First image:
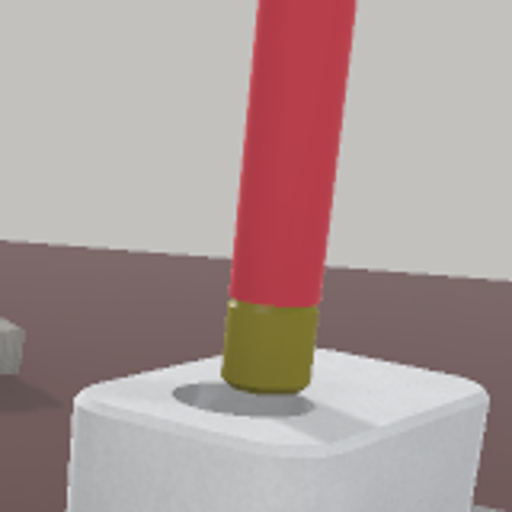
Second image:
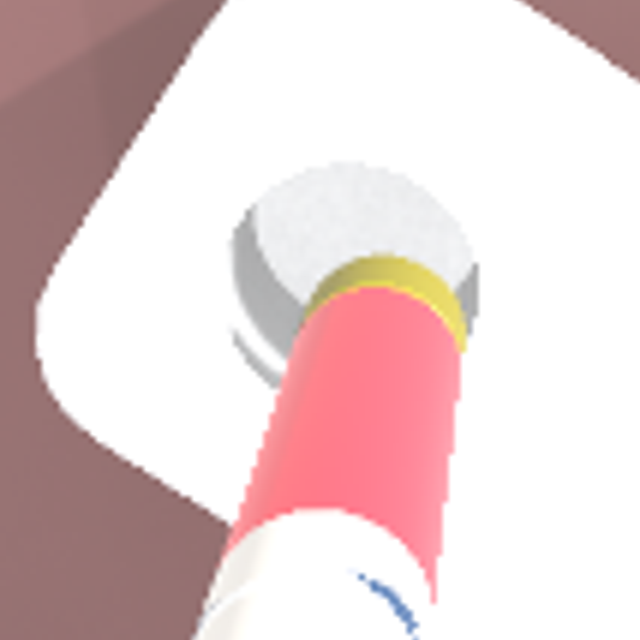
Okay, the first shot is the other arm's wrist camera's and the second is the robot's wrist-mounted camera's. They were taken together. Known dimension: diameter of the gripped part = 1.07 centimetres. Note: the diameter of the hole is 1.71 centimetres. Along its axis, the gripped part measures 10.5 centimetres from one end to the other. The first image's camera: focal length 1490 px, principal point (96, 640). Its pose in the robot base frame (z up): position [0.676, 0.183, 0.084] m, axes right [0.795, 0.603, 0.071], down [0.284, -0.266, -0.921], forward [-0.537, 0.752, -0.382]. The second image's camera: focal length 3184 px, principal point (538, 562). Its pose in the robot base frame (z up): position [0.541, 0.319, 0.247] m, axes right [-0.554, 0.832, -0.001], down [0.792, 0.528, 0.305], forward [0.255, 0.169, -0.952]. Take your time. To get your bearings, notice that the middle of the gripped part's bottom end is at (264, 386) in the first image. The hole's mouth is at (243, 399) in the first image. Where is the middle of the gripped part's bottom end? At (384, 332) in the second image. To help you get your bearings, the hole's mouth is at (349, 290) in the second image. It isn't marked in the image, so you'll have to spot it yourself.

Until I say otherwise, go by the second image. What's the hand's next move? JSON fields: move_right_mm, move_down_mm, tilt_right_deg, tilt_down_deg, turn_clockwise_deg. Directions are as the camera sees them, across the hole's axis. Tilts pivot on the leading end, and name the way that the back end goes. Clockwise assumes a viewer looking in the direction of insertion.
{"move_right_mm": -2.3, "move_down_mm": -2.5, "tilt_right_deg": 0, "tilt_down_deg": 0, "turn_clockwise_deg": 0}
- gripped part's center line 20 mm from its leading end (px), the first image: (283, 214)
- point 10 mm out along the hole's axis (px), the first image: (252, 314)
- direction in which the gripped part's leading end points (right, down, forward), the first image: [-0.07, 0.92, 0.39]
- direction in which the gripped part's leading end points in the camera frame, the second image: [0.01, -0.30, 0.95]
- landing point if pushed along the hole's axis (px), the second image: (385, 327)
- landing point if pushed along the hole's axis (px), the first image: (263, 396)
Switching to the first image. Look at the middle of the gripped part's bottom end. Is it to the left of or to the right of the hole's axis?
right
